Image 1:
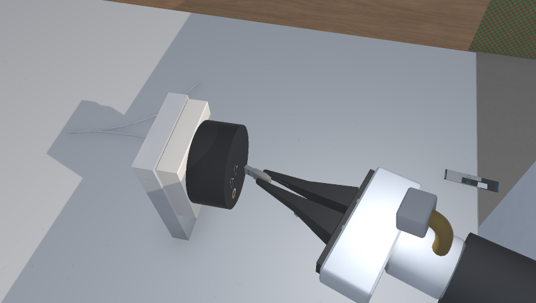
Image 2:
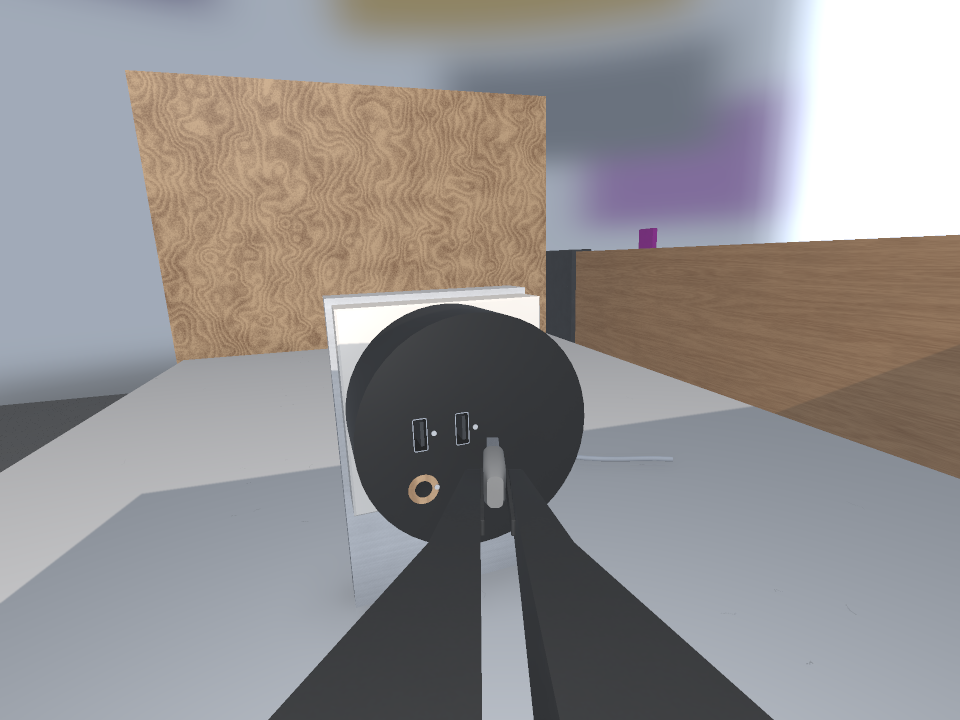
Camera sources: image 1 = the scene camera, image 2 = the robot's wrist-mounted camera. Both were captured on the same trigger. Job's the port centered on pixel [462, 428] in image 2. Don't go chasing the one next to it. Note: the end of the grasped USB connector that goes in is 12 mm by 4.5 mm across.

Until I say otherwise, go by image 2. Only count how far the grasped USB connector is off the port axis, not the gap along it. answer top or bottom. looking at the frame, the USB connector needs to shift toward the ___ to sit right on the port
top
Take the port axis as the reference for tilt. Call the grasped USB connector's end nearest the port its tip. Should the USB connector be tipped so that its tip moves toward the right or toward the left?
Its tip should move toward the left.
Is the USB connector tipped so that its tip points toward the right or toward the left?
Its tip points toward the right.
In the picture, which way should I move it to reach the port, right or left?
left
